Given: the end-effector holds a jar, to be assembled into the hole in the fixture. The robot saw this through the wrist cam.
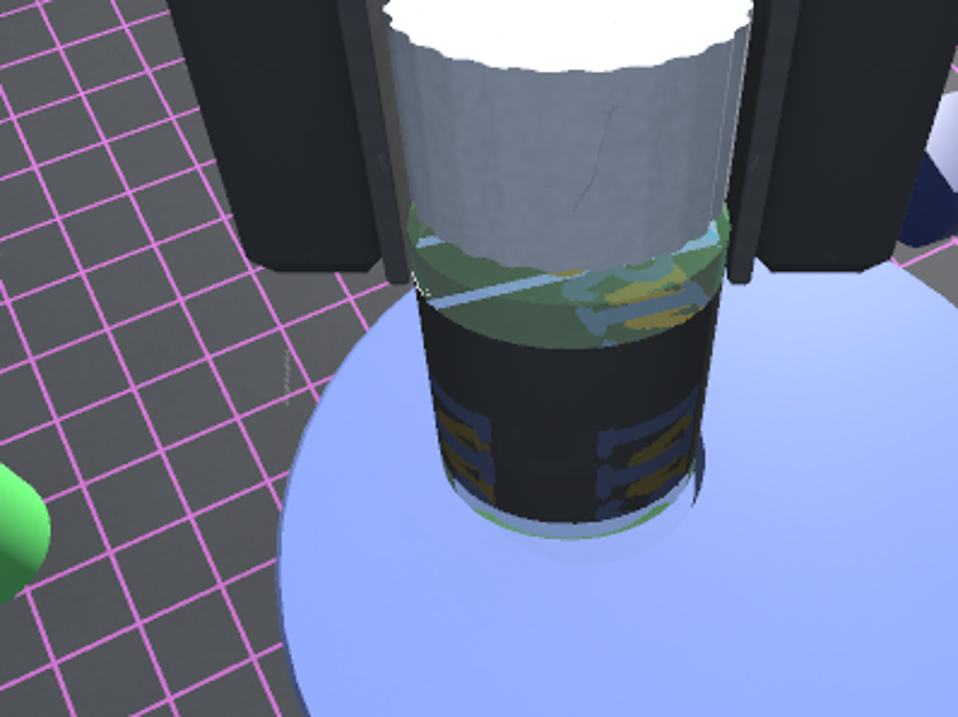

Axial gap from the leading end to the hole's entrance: 8.1 mm
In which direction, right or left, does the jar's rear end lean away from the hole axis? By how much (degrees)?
4 degrees left
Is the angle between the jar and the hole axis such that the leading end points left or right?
Right
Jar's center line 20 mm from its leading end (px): [568, 275]
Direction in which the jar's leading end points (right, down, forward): [0.00, 0.64, 0.77]
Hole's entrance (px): [585, 451]
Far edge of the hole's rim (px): [596, 349]
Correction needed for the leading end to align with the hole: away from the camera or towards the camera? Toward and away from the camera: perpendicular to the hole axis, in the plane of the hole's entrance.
Away
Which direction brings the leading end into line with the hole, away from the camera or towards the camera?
Away
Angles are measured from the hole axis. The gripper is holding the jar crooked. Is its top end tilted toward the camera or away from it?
away
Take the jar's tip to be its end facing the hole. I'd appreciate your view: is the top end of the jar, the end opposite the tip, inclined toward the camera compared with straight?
No
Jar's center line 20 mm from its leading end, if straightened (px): [579, 341]
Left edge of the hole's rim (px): [466, 438]
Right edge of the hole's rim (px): [704, 464]
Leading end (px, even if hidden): [568, 460]
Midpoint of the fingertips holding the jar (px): [568, 244]
